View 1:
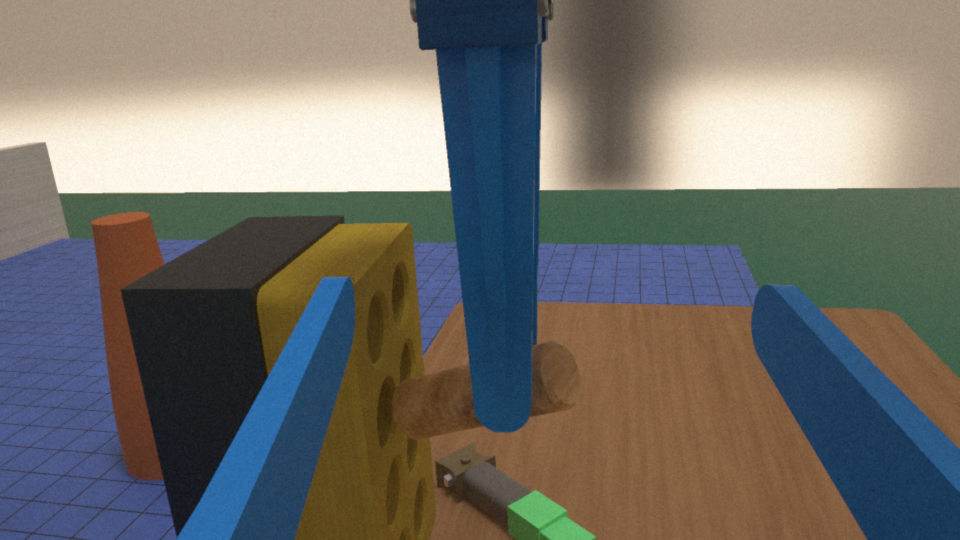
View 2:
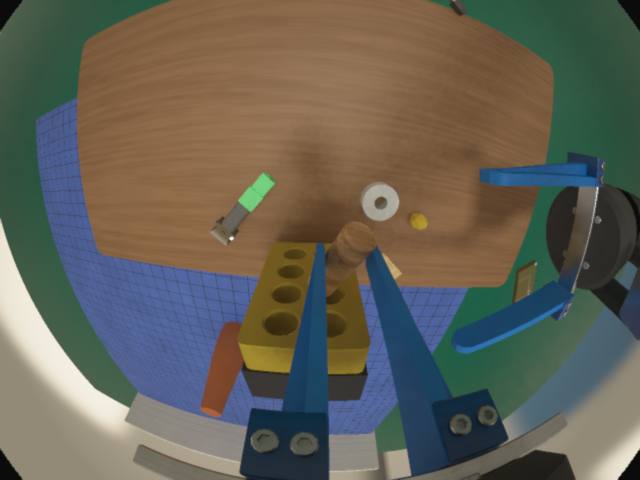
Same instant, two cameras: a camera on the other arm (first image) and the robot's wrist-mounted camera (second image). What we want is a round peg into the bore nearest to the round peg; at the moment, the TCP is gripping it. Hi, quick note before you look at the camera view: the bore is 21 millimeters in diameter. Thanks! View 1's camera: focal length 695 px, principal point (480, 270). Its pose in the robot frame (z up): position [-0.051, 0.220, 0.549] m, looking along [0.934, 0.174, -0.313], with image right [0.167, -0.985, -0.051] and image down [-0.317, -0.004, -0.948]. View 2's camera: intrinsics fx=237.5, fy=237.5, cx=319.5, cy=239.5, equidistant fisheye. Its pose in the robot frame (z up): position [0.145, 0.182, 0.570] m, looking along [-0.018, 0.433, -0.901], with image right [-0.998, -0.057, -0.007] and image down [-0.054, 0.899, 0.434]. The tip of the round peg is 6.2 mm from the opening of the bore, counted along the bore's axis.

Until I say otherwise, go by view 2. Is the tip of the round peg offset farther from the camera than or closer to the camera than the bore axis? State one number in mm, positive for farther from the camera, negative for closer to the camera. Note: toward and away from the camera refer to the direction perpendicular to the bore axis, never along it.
1
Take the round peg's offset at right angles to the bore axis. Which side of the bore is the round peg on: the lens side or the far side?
the far side
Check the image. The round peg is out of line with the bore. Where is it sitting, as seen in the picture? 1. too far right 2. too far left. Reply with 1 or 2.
2
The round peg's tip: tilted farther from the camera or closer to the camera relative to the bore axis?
farther
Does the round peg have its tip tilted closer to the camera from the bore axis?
no
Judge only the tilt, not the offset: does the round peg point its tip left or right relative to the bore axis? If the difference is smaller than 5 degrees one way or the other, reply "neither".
left
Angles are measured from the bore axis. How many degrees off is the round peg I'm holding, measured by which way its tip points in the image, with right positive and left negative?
-21°
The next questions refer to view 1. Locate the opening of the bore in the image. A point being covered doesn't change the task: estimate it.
(387, 414)
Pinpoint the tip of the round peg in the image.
(410, 409)
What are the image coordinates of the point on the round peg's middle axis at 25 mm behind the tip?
(470, 395)
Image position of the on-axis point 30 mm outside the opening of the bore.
(482, 416)
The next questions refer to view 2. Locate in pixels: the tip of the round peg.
(320, 285)
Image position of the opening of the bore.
(328, 293)
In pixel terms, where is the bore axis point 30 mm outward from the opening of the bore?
(329, 256)
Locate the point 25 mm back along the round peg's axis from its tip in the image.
(335, 267)
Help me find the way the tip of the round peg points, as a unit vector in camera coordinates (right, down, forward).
[-0.35, 0.58, 0.73]
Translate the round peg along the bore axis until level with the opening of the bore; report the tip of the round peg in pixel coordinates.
(320, 292)
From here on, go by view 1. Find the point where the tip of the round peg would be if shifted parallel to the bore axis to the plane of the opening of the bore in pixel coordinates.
(392, 409)
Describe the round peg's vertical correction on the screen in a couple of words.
Move it down
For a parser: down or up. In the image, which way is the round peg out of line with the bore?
up
